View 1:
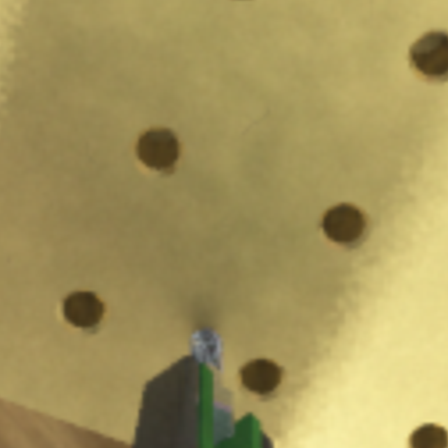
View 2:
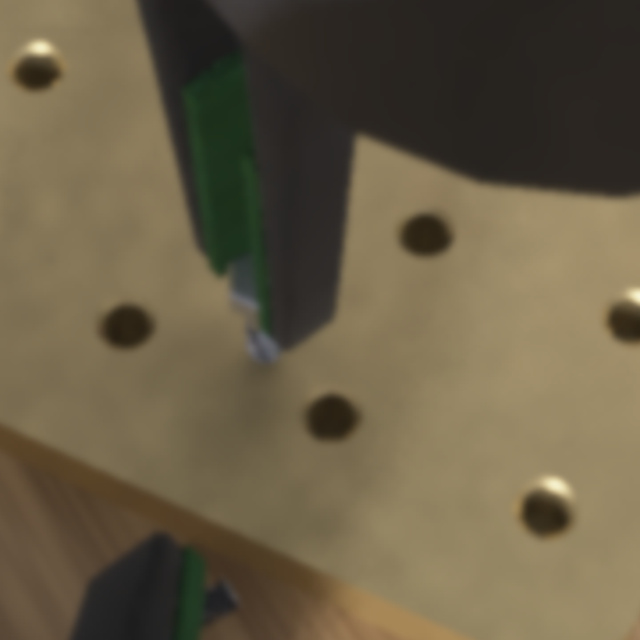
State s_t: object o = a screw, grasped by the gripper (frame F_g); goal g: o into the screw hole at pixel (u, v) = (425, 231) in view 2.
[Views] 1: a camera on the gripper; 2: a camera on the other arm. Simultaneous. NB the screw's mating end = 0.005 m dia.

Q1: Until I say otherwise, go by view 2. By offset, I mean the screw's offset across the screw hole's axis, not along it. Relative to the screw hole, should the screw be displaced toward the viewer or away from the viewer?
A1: Away from the viewer
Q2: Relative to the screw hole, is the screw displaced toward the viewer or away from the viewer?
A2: Toward the viewer
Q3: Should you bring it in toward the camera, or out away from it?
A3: Out away from it
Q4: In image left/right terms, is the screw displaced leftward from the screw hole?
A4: Yes
